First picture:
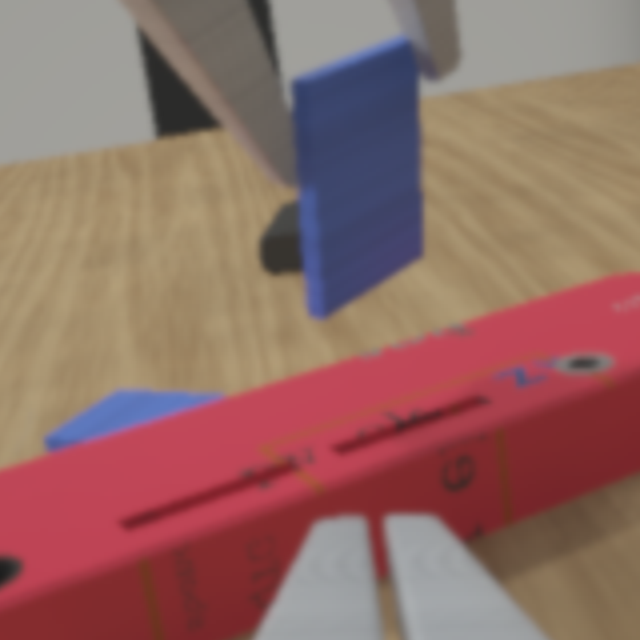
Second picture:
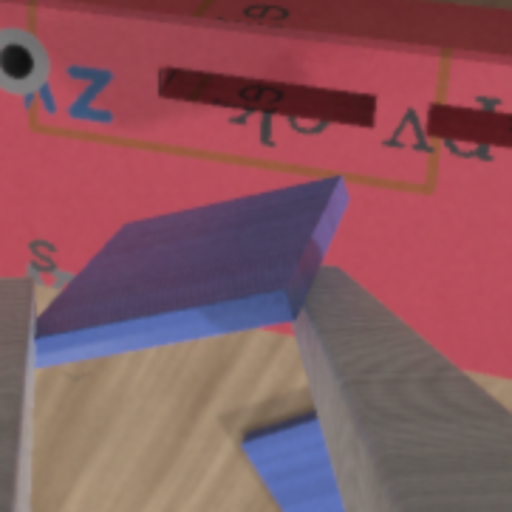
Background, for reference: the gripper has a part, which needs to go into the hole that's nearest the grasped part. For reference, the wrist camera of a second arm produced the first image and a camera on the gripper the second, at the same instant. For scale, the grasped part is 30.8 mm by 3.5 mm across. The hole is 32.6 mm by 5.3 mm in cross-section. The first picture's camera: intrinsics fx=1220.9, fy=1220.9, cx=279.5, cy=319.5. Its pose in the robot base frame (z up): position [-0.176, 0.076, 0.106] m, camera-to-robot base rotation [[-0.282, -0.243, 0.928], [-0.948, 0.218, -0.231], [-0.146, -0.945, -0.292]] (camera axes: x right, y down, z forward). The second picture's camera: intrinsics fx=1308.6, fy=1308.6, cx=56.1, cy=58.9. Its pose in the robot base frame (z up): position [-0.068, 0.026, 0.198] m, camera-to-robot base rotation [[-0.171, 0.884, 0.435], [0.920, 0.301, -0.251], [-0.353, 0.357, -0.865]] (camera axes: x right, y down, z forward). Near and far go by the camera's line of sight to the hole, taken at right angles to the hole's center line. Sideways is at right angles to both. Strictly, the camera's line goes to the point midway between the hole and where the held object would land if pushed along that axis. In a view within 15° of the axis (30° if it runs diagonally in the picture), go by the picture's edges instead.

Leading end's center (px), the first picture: [368, 285]
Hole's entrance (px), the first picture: [411, 424]
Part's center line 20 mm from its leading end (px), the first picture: [363, 179]
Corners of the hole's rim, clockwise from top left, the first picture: [326, 447], [476, 394], [494, 402], [341, 456]
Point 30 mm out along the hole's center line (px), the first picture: [392, 264]
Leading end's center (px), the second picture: [233, 211]
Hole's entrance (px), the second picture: [264, 96]
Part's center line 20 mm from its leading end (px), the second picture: [197, 262]
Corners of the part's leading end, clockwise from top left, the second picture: [124, 222], [342, 174], [350, 199], [132, 246]
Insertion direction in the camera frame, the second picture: [0.35, -0.36, 0.86]
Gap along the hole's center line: 25.5 mm
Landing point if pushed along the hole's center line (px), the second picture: [273, 133]
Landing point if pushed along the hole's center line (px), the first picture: [386, 418]
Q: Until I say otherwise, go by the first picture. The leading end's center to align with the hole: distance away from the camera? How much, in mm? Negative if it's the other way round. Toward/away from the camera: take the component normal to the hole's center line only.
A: -4.2
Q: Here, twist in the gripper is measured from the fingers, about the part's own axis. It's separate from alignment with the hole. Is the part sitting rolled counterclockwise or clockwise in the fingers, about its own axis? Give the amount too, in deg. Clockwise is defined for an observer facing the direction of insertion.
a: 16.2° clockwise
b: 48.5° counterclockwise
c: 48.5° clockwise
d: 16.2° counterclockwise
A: d
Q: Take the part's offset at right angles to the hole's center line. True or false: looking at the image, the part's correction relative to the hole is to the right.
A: True
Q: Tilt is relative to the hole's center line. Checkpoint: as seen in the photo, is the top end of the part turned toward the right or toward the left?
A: right
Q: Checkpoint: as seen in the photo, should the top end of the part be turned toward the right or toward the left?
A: left
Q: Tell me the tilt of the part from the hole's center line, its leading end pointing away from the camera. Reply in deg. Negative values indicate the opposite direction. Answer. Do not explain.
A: 8.7
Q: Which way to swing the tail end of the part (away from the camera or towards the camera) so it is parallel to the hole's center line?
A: Away
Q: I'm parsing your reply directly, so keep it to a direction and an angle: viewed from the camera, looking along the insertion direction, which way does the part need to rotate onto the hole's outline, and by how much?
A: clockwise 22.3°
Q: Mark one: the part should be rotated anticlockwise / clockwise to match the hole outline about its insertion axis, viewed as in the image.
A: clockwise
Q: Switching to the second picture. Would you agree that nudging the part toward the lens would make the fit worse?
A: No
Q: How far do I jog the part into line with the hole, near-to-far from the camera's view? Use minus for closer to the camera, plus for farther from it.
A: -4.7 mm
